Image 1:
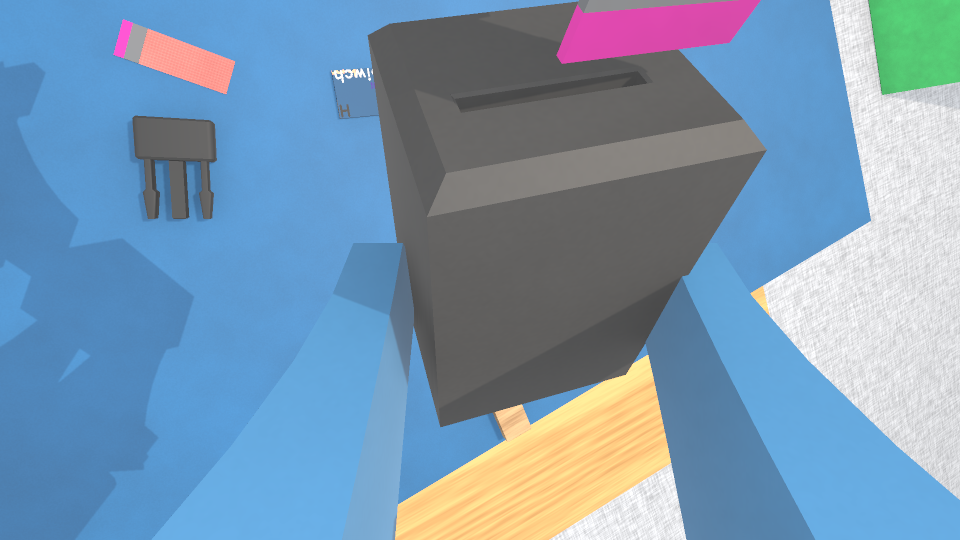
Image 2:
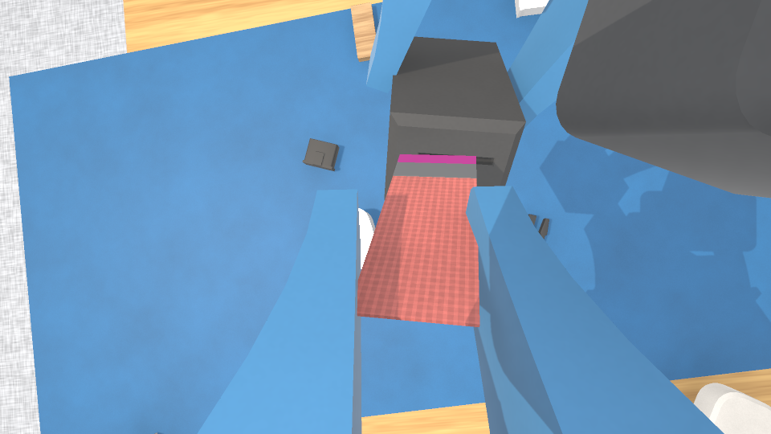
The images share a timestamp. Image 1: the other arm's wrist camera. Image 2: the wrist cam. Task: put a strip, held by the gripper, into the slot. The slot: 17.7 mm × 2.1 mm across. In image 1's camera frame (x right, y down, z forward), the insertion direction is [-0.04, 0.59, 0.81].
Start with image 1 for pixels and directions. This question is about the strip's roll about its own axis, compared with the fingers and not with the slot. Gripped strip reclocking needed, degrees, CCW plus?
-3°

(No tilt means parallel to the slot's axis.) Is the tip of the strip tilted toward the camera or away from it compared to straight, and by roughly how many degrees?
Away from the camera, 4°

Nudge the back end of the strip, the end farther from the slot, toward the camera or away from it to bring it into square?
Away from it

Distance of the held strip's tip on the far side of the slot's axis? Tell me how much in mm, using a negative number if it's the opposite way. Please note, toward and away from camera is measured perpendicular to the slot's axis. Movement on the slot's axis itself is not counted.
-1

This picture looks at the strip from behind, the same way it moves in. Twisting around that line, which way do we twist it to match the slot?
Clockwise.
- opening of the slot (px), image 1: (554, 88)
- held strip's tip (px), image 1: (649, 48)
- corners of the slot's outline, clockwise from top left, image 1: (454, 95), (638, 68), (649, 81), (461, 110)
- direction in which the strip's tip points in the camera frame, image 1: [-0.21, 0.48, 0.85]
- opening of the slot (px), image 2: (456, 159)
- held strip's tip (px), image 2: (437, 156)
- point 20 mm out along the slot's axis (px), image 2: (463, 218)
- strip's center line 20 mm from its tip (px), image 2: (429, 204)
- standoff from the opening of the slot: 6 mm
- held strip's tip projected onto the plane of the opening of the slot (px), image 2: (436, 142)
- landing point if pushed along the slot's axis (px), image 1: (629, 108)

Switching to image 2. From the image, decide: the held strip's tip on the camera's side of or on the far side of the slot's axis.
camera's side

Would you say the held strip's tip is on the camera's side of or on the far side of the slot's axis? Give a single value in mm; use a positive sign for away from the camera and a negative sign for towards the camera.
-5
